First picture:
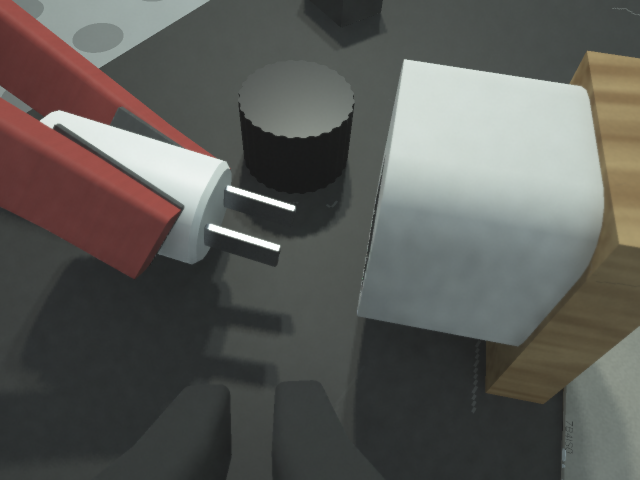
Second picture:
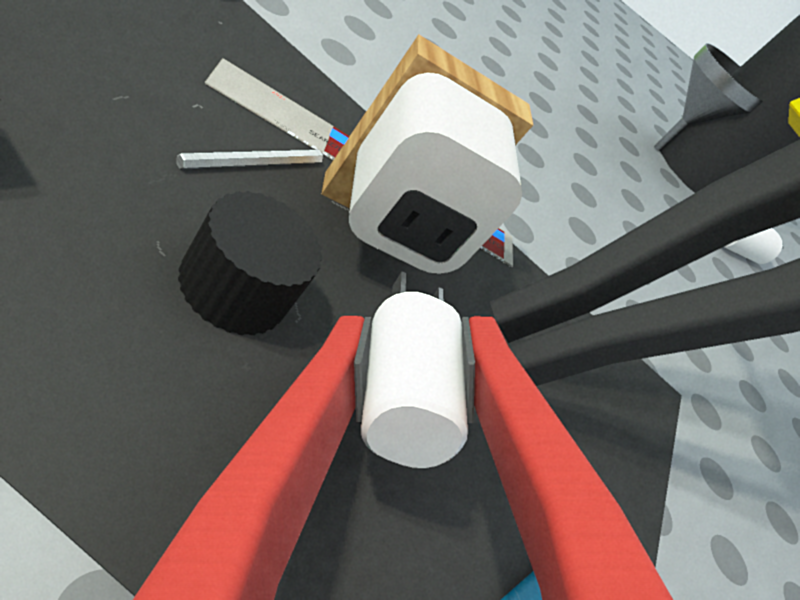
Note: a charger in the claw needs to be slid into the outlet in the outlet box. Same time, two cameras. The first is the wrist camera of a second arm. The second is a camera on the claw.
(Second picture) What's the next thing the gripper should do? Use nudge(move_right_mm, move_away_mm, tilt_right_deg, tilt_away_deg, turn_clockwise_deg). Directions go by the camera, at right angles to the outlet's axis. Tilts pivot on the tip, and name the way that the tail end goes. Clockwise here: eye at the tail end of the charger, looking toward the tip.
nudge(2.6, -7.4, 0, 8, 5)
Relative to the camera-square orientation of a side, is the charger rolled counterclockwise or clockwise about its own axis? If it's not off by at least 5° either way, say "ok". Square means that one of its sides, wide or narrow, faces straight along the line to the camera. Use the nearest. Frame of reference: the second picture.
Clockwise
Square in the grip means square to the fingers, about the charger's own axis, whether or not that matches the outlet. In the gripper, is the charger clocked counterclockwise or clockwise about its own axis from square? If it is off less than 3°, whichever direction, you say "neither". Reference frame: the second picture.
Clockwise
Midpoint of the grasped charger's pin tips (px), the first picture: (286, 236)
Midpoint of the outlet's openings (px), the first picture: (372, 225)
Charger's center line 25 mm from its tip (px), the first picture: (185, 205)
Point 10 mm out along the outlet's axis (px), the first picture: (328, 217)
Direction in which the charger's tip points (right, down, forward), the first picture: [0.95, 0.30, -0.02]
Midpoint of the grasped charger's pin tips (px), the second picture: (417, 286)
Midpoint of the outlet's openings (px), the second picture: (427, 228)
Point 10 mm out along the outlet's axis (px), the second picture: (427, 249)
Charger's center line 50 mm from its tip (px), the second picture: (414, 405)
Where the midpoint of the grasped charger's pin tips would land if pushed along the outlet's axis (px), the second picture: (418, 246)
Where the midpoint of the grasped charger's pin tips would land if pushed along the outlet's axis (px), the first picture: (367, 251)
